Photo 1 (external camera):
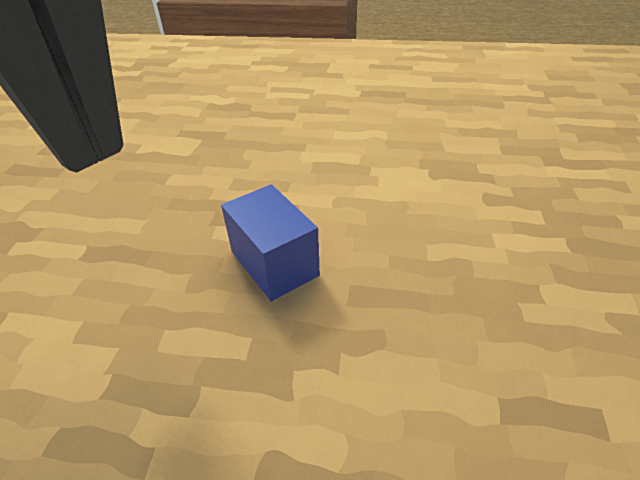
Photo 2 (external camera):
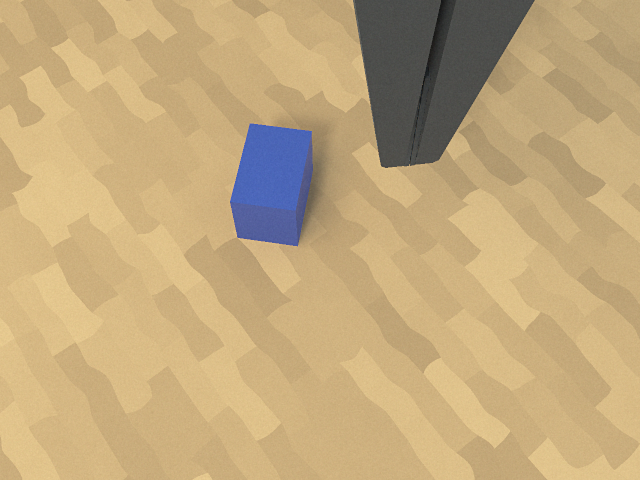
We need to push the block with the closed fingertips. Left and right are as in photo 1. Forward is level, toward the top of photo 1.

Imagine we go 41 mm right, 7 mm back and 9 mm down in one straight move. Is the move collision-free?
Yes.
